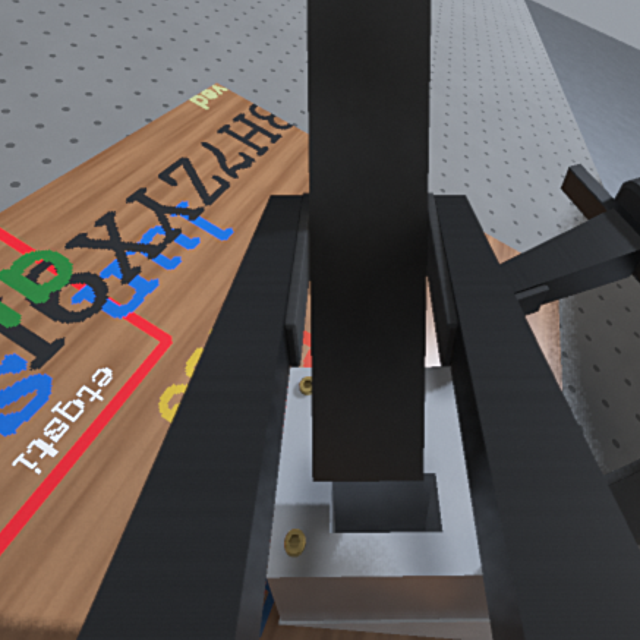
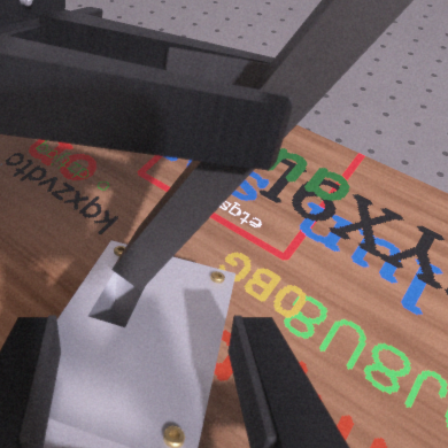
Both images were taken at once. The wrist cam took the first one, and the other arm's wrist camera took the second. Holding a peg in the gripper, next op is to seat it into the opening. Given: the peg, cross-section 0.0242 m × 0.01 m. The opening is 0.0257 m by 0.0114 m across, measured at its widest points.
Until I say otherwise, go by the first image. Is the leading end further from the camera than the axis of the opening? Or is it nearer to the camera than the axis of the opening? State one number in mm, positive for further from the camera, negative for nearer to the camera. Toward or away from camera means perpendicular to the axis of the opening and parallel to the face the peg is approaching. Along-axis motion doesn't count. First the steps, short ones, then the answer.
The first image: leading end at [367, 462], opening at [384, 501]
The second image: leading end at [139, 256], opening at [121, 294]
Let g be the gap along the axis, d the offset away from the first image's camera, and s the offset to the right in the first image
s ≈ -4.4 mm
In the first image it looks 6.4 mm out along the axis: 0.31 g + 0.95 d + 0.05 s = 6.4
In the second image it looks 11.6 mm out along the axis: 0.75 g - 0.24 d - 0.62 s = 11.6
Solving: g = 12.7 mm, d = 2.8 mm
Answer: 2.8
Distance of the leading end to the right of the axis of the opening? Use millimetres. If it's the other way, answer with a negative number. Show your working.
Leading end at [367, 462], opening at [384, 501]
Gap along the axis ≈ 12.7 mm
Pushed straight in, it lands at [367, 485]
Its miss has a component of 18.6 px to the left
Scale that way ≈ 4.2 px/mm
Offset = 18.6 / 4.2 = 4.4 mm
Answer: -4.4
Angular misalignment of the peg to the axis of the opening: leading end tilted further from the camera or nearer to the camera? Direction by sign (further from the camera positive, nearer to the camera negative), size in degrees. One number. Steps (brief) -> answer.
If it were straight, the peg would be seen about 21° from end-on
It's seen about 48° from end-on
Its rear end leans 48 - 21 = 27° further from the camera, so its leading end points nearer to the camera
Answer: -27
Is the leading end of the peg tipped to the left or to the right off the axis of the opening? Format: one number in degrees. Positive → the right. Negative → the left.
2
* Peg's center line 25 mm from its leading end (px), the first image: [367, 359]
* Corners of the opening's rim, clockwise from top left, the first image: [331, 473], [435, 472], [442, 532], [329, 533]
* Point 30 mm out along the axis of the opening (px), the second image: [129, 210]
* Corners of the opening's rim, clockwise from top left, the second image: [117, 266], [150, 275], [125, 327], [87, 316]
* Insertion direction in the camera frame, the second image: [-0.10, 0.82, 0.56]
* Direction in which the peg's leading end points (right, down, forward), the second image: [-0.51, 0.62, 0.59]
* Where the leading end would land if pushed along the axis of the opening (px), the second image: [135, 289]
